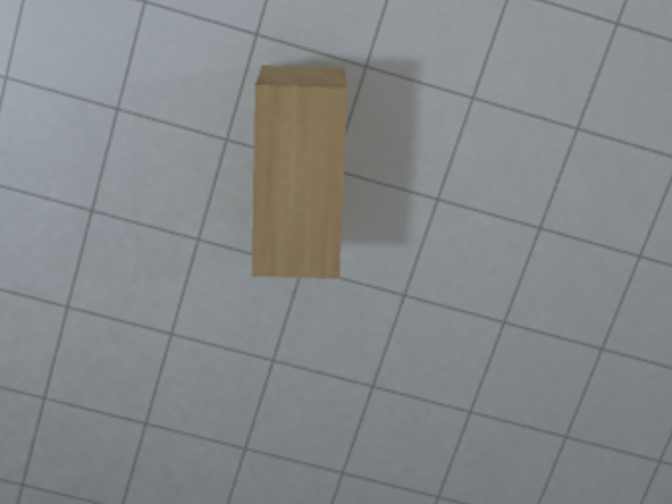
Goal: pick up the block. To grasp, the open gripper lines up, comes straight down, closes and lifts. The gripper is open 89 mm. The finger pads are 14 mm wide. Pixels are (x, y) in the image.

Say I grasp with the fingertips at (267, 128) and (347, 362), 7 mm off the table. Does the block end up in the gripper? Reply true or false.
false
